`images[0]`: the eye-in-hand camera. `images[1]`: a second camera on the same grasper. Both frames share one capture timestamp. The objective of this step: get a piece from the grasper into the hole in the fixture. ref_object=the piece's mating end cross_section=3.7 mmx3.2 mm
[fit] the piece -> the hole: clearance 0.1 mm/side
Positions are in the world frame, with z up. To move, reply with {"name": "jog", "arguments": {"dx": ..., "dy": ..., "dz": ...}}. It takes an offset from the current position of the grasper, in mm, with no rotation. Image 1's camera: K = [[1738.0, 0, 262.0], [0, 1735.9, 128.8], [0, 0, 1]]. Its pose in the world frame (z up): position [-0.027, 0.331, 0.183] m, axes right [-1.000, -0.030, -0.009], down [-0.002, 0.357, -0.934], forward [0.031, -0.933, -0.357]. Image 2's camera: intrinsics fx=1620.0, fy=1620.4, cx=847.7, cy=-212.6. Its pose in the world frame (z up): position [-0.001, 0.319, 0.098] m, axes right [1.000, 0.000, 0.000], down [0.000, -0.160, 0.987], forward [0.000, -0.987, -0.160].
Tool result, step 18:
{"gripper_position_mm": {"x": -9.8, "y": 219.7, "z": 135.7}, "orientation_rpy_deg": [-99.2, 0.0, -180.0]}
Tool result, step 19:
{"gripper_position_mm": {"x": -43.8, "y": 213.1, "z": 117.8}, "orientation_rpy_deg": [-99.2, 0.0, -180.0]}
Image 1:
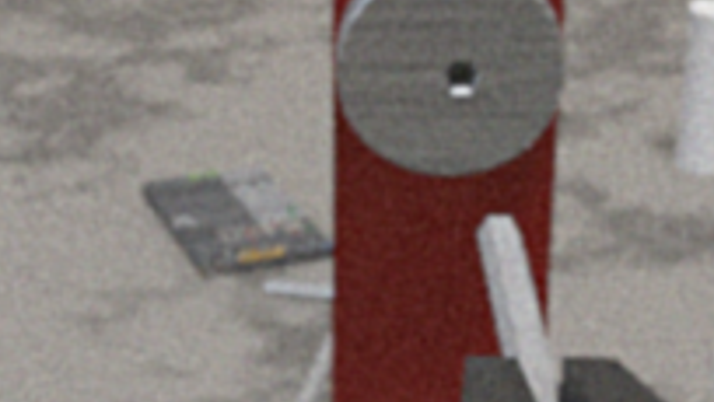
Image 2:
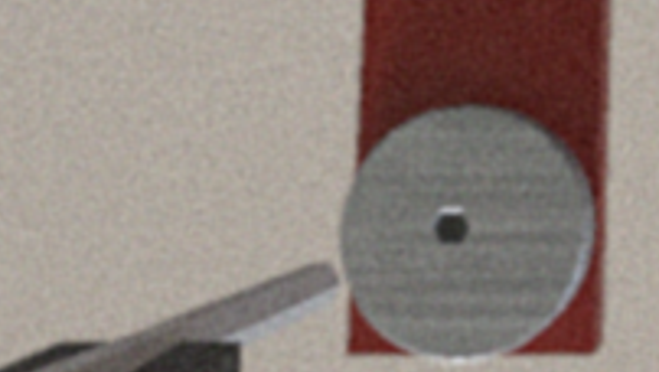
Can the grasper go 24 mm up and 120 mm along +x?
{"name": "jog", "arguments": {"dx": 120.0, "dy": 0.0, "dz": 24.0}}

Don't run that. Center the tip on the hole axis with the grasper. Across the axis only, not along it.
{"name": "jog", "arguments": {"dx": 0.0, "dy": 0.0, "dz": 0.1}}
